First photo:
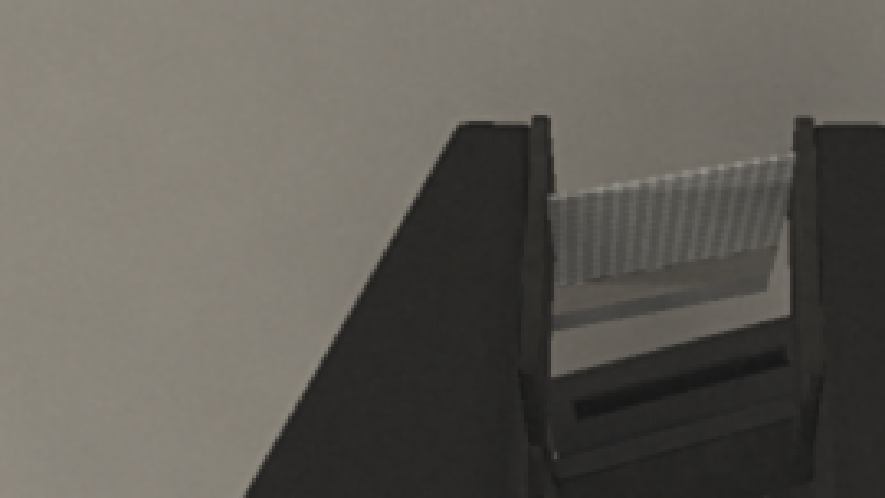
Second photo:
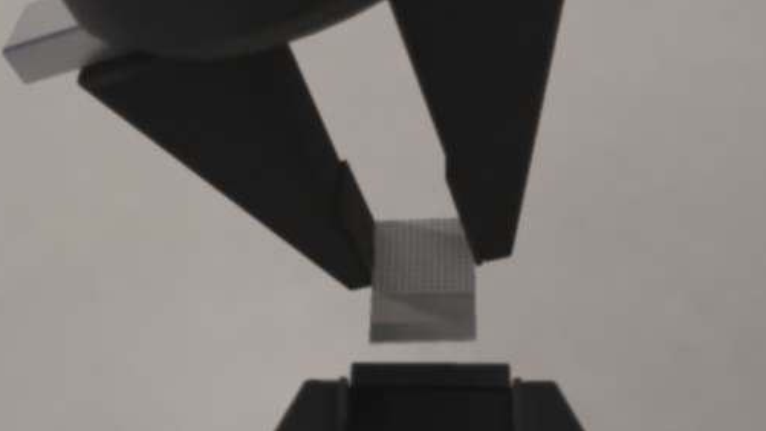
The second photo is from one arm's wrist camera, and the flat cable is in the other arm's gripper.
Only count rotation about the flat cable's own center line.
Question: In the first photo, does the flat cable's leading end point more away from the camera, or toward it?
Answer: Away
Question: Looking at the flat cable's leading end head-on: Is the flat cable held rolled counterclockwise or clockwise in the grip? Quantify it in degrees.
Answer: Clockwise, 13°
